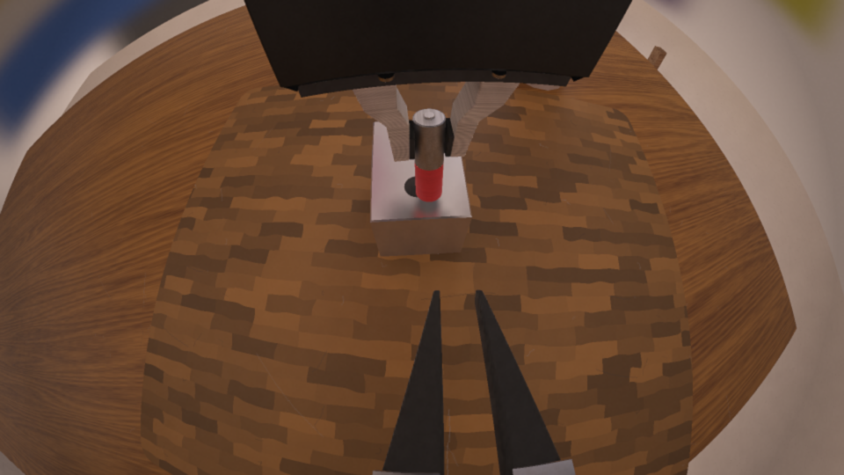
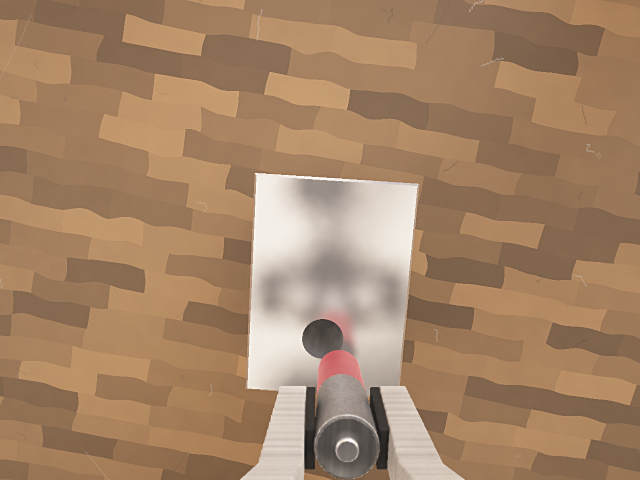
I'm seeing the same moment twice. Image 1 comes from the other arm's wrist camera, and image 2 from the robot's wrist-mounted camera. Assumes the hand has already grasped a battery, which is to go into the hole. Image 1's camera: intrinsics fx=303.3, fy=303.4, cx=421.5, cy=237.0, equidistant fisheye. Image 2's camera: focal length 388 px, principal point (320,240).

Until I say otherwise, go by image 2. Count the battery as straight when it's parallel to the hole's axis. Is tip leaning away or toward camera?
away

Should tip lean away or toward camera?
toward

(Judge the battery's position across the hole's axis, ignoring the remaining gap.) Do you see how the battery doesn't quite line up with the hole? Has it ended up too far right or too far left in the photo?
It's ended up too far right.

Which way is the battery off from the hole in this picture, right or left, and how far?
Right, 5 mm

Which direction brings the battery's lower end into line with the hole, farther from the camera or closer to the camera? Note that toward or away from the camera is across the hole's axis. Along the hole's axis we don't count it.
Closer

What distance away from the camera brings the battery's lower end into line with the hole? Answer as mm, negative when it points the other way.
-9
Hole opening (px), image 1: (417,186)
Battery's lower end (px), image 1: (429,192)
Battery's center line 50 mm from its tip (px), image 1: (429,117)
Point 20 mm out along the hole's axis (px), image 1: (416,165)
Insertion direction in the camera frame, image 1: [-0.01, 0.42, 0.91]
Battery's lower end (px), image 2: (338,370)
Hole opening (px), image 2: (322,339)
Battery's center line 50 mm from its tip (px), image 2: (347,448)
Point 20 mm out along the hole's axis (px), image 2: (322,363)
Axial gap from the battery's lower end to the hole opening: 6 mm
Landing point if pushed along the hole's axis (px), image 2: (338,362)
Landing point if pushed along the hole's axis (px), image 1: (428,198)
